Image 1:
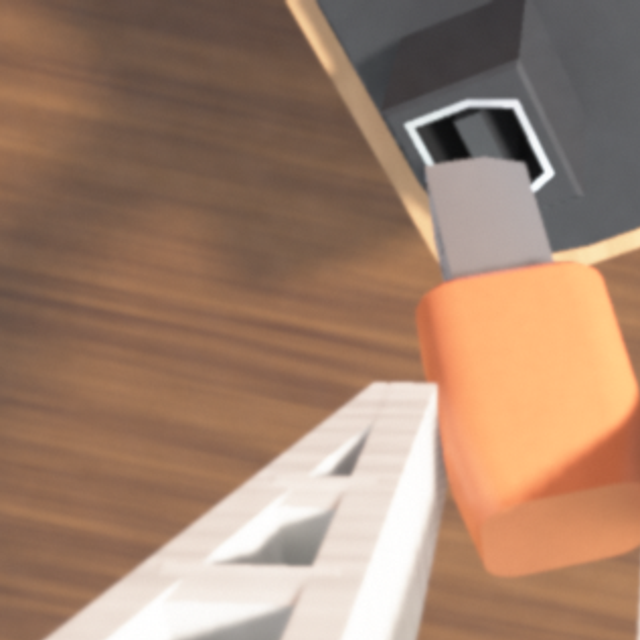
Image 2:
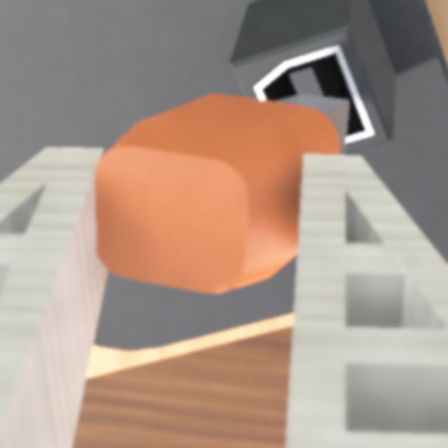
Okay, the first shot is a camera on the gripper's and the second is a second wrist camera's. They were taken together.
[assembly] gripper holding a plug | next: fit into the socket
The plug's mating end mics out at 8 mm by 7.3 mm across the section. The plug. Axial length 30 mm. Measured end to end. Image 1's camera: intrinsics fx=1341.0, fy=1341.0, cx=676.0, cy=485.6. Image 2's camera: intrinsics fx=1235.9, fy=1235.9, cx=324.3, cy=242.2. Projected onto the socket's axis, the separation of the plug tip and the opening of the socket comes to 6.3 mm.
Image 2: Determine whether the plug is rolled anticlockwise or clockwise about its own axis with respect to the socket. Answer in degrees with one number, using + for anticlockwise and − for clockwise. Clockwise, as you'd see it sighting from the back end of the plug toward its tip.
-22

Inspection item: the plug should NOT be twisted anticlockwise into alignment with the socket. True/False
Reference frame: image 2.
False

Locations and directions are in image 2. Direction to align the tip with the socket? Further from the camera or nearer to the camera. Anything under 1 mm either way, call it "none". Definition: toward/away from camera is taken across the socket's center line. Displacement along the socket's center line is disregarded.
none

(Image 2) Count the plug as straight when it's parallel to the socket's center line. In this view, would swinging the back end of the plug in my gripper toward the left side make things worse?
Yes

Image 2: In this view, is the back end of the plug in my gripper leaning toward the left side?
Yes

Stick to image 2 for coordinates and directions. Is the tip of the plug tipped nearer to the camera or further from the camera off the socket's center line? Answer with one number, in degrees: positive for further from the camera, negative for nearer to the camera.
15
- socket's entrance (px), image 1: (484, 157)
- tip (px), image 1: (477, 194)
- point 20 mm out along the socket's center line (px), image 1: (464, 298)
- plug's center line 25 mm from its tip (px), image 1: (551, 467)
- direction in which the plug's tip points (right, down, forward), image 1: [-0.27, -0.83, 0.49]
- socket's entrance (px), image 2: (311, 104)
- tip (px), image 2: (307, 138)
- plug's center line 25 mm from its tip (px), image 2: (197, 203)
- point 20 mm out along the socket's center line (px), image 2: (292, 219)
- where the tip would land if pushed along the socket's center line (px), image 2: (312, 106)
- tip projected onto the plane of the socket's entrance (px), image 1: (483, 154)

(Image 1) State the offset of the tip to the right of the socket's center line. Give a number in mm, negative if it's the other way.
-0.1
